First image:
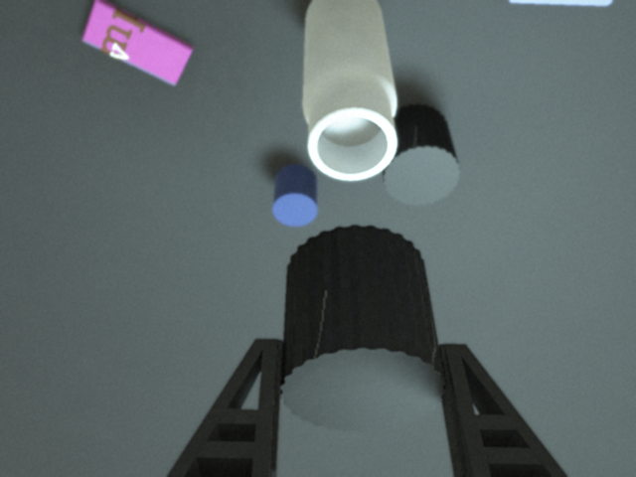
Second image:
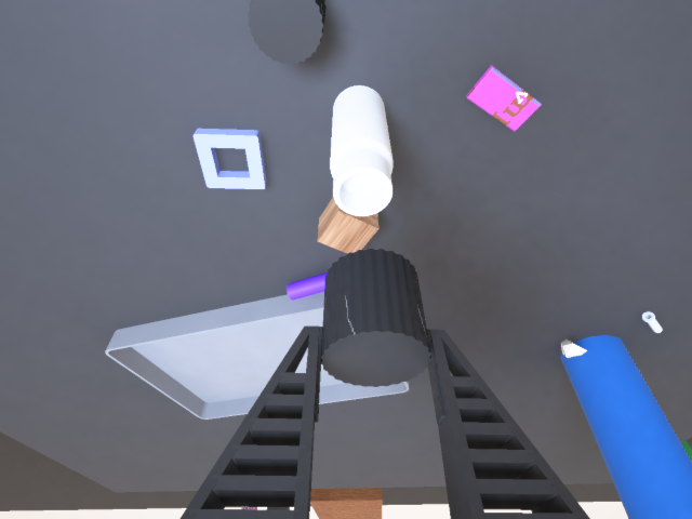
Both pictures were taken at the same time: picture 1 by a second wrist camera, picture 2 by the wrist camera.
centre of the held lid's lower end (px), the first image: (355, 273)
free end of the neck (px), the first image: (352, 146)
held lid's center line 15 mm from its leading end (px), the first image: (358, 333)
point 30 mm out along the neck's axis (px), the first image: (357, 226)
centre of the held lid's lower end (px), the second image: (371, 281)
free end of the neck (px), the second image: (362, 193)
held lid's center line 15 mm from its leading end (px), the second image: (373, 321)
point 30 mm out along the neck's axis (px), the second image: (365, 246)
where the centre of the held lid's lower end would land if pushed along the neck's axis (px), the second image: (365, 195)
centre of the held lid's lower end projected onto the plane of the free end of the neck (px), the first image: (347, 144)
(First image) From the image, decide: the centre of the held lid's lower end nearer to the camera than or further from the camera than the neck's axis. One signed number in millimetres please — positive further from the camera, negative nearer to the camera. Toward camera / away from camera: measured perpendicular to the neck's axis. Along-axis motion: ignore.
-0.9
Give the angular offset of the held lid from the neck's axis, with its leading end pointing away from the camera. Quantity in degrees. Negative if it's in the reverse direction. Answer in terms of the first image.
0.0
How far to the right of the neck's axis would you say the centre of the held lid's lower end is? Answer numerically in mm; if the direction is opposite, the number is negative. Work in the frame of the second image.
1.1
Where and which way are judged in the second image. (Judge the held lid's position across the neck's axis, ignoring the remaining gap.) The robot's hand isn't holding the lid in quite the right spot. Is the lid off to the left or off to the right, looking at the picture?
It's off to the right.
